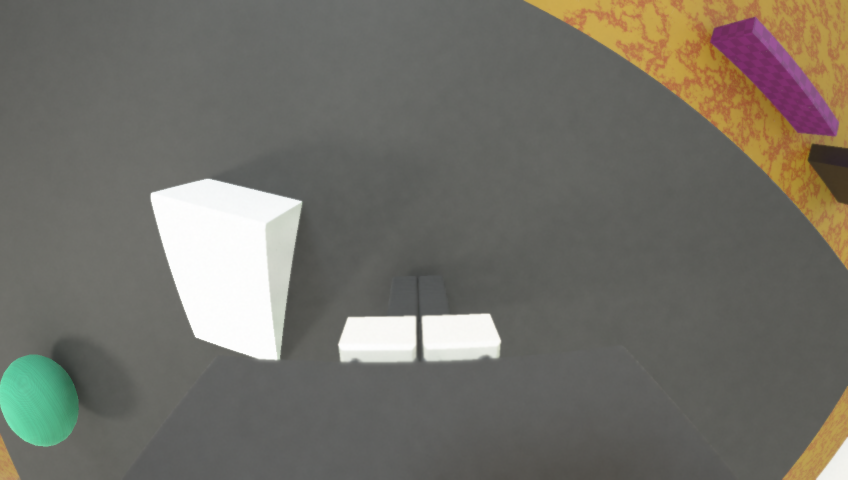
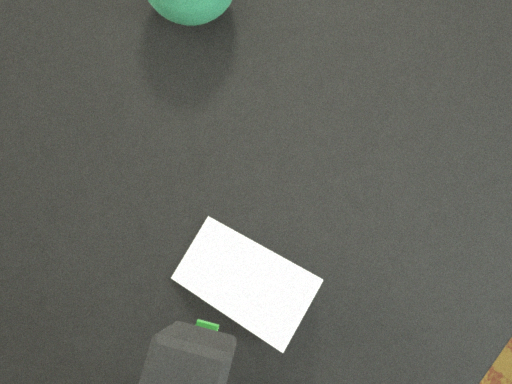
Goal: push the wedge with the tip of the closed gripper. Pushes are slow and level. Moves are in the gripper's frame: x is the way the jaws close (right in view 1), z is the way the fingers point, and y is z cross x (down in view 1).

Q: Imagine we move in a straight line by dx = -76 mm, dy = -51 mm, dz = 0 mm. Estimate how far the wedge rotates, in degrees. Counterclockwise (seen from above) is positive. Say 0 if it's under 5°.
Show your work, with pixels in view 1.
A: The push goes from [418, 300] to [241, 191].
In view 1, it goes mostly left.
The center of mass is at [230, 261]. Projected to the push's height, it's at [240, 254].
The push's line passes above the center of mass.
Pushing left, above the center of mass, turns it counterclockwise.
Answer: 45
